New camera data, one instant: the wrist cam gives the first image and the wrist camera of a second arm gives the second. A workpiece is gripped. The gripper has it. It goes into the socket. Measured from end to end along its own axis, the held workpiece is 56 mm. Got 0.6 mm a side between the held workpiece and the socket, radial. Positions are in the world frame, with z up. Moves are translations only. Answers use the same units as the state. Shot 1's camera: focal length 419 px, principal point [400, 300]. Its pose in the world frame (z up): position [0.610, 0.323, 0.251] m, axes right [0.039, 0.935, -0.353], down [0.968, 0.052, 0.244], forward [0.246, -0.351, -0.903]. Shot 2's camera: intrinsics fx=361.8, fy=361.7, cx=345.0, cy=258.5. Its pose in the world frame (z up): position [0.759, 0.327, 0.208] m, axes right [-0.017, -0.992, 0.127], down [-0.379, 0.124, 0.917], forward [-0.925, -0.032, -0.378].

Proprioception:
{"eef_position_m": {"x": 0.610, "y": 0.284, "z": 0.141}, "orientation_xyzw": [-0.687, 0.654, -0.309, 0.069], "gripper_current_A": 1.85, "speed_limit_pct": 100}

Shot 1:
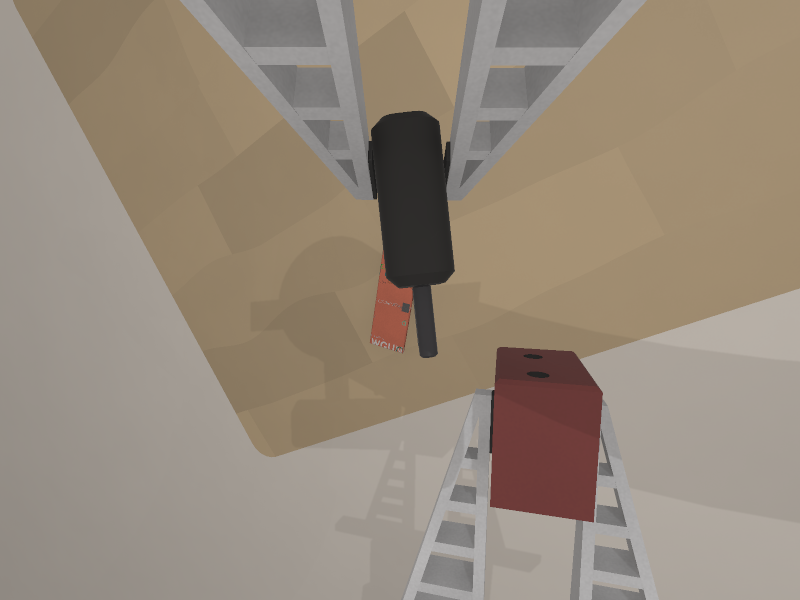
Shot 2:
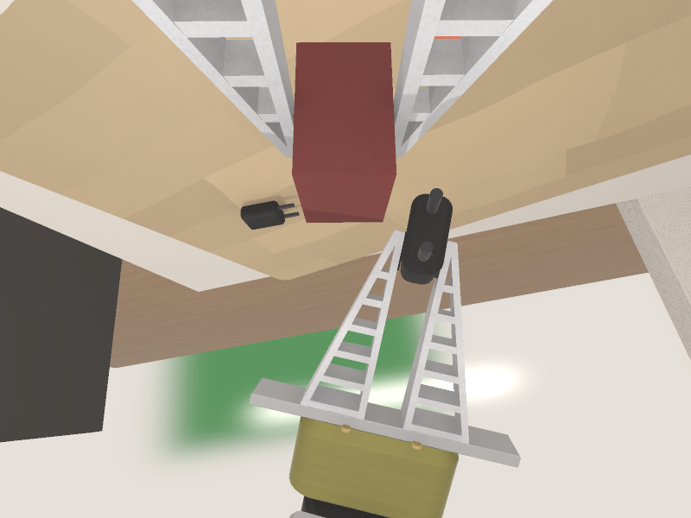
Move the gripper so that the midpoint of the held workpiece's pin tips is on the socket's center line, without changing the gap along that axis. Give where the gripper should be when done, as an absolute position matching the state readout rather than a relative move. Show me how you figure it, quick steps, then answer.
Now at {"x": 0.610, "y": 0.284, "z": 0.141}
Move by {"x": 0.002, "y": 0.026, "z": -0.017}
x: 0.610 + 0.002 = 0.612
y: 0.284 + 0.026 = 0.310
z: 0.141 - 0.017 = 0.124
Answer: {"x": 0.612, "y": 0.310, "z": 0.124}
